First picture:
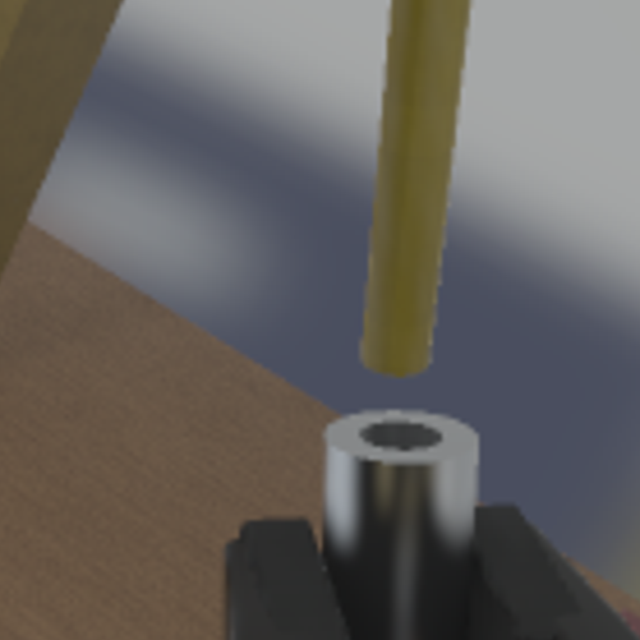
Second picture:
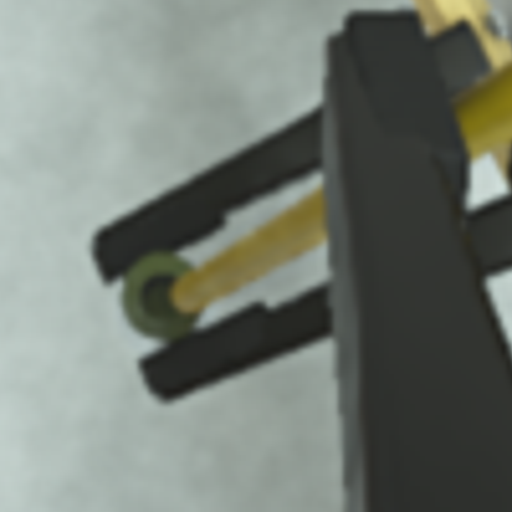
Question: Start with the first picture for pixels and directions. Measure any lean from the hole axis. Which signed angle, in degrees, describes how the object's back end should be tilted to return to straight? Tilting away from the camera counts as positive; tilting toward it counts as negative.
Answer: +14°
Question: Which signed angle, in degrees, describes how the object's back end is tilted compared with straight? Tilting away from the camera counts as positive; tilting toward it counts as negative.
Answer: -14°
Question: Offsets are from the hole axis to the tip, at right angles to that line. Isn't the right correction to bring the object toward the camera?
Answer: No
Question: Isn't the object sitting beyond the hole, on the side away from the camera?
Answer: No
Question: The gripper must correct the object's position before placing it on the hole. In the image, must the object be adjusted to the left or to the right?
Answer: To the right
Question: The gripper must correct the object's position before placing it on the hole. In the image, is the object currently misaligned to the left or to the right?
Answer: To the left
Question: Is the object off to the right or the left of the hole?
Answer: It's off to the left.
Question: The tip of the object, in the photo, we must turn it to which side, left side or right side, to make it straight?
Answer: right
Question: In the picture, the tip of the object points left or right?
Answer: left
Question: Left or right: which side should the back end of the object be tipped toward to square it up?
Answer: Left
